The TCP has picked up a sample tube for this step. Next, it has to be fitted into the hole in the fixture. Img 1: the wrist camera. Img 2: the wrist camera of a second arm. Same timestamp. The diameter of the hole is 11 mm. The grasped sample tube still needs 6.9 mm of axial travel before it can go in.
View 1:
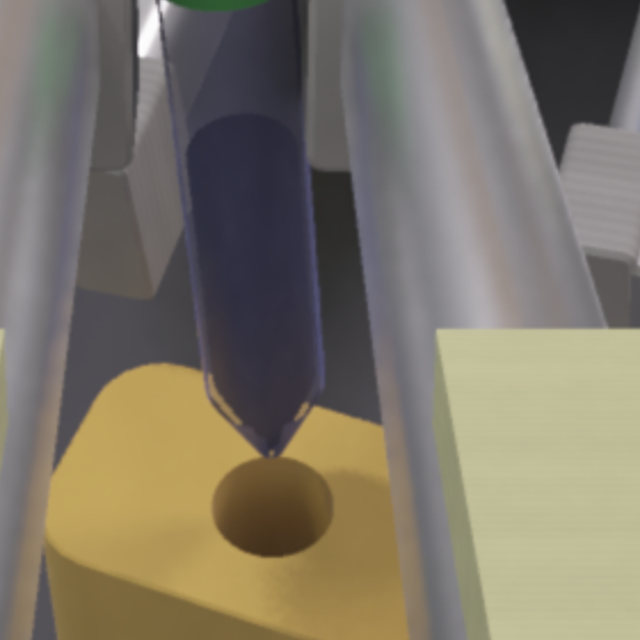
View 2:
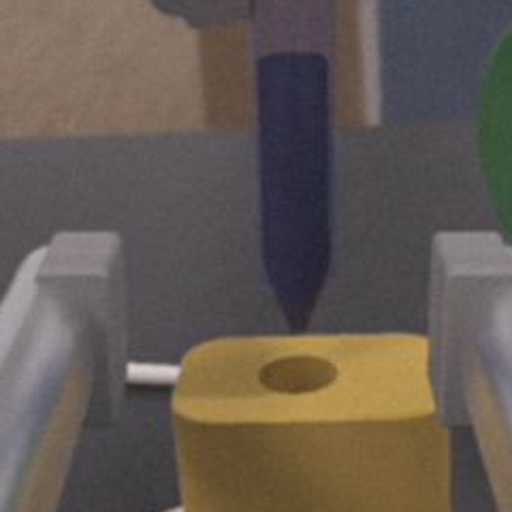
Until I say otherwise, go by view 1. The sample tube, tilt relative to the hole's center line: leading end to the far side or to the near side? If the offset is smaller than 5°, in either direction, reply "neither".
neither

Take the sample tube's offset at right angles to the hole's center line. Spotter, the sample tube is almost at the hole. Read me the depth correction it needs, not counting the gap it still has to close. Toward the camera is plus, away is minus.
+1 mm

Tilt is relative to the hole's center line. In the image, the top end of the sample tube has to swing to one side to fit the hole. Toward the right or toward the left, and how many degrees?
Toward the right, 2°

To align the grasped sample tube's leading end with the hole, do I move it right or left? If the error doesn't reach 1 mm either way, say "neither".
neither

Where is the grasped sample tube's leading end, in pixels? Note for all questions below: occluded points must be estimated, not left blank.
[271, 446]

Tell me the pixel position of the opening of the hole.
[272, 505]

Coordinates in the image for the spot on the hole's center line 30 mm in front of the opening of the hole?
[265, 280]

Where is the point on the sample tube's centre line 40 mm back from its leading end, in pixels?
[238, 120]

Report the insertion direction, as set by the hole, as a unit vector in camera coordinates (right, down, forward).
[0.04, 0.75, 0.66]

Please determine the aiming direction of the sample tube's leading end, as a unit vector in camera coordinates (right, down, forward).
[0.08, 0.75, 0.66]

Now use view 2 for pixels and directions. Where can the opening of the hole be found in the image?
[298, 374]

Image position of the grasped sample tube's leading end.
[298, 333]

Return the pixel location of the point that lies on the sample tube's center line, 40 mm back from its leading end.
[291, 32]

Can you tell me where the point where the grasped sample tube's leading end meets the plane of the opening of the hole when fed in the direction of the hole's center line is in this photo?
[301, 378]

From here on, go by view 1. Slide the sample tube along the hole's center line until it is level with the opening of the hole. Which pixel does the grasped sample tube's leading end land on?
[272, 494]

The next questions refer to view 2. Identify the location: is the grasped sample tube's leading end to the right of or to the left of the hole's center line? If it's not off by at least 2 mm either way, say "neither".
neither
